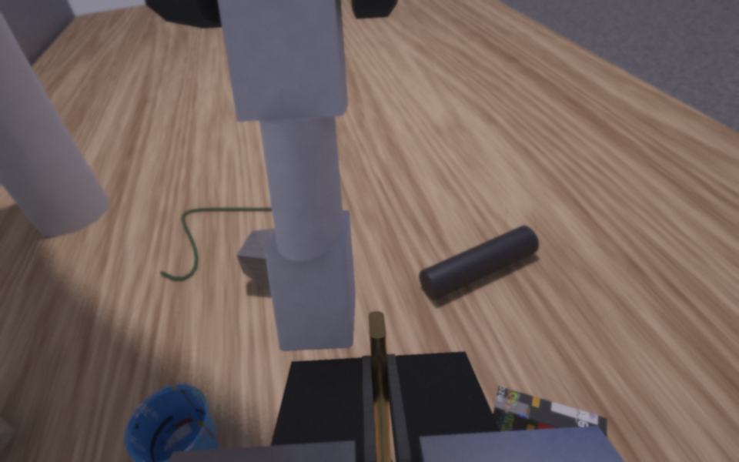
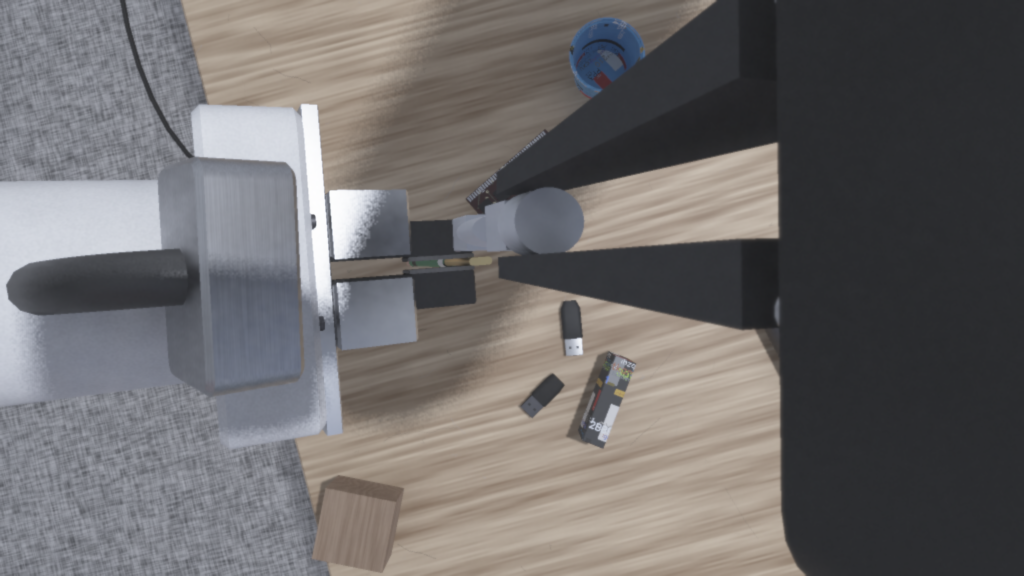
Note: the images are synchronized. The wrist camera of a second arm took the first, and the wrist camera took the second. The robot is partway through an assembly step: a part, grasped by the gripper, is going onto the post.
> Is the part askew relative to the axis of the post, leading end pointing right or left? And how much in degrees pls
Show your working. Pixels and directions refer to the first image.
Leading end at [321, 319]
30 mm back along its center line: [302, 148]
If it were straight, that would be at [304, 148]
The difference has a component of 1.9 px left
At about 6.68 px/mm, that's 1.9 / 6.68 = 0.3 mm
Its tail end leans asin(0.3 / 30) = 1° that way, so its leading end points right
=> Right, 1°

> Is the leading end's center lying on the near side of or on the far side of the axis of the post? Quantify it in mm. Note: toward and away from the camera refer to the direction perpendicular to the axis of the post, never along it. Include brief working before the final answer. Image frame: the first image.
The first image: leading end at [321, 319], post at [377, 324]
The second image: leading end at [476, 234], post at [480, 261]
Let g be the gap along the axis, d the offset away from the first image's camera, and s the offset to the right in the first image
s ≈ -9.8 mm
In the first image it looks 1.1 mm out along the axis: 0.84 g + 0.54 d + 0.04 s = 1.1
In the second image it looks -1.4 mm out along the axis: 0.3 g + 0.95 d + 0.09 s = -1.4
Solving: g = 2.7 mm, d = -1.4 mm
=> Near side, 1.4 mm

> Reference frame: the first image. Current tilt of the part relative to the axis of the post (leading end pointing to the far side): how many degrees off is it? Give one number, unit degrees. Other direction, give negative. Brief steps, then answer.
Leading end at [321, 319]
30 mm back along its center line: [302, 148]
If it were straight, that would be at [304, 148]
The difference has a component of 0.0 px to the far side
At about 1.26 px/mm, that's 0.0 / 1.26 = 0.0 mm
Its tail end leans asin(0.0 / 30) = 0° that way
=> 0
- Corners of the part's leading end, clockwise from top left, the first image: [295, 296], [355, 293], [353, 348], [278, 352]
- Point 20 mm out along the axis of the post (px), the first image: [372, 220]
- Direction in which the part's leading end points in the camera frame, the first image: [0.05, 0.93, 0.36]
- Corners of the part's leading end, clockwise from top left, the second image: [452, 218], [498, 218], [500, 249], [453, 251]
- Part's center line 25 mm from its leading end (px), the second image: [499, 230]
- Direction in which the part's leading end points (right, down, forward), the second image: [-0.35, -0.02, 0.94]
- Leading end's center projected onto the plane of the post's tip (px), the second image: [474, 234]
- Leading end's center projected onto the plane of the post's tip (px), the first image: [322, 332]

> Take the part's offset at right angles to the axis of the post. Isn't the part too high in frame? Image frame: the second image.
Yes
